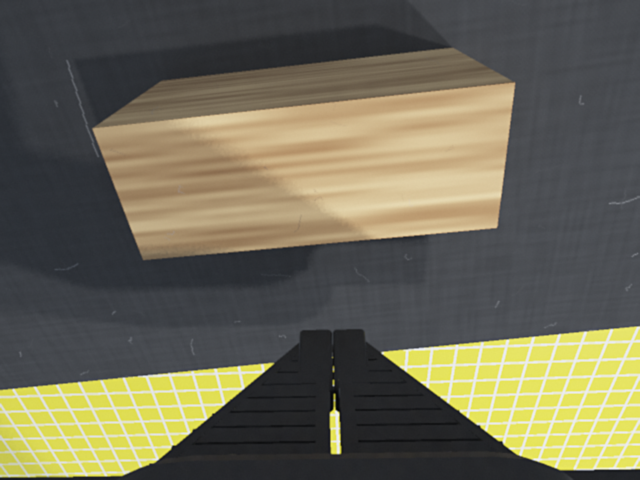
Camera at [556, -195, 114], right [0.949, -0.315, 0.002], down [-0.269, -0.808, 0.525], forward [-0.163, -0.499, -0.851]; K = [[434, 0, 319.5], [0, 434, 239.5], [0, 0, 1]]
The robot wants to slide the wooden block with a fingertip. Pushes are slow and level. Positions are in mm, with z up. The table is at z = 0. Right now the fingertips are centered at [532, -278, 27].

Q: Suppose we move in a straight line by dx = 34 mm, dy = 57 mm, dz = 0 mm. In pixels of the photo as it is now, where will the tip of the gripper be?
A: [409, 102]

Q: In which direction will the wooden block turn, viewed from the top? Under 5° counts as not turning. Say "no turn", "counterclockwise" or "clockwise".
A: counterclockwise

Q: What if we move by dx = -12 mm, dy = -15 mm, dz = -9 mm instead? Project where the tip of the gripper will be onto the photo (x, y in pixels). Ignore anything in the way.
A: [309, 362]

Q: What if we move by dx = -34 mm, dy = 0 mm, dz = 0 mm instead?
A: [220, 368]

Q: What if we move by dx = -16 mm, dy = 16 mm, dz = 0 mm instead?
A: [255, 314]

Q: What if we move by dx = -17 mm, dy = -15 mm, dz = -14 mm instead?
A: [295, 353]

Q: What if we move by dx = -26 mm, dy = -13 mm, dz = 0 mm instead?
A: [263, 392]

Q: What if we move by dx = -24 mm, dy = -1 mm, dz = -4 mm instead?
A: [253, 352]
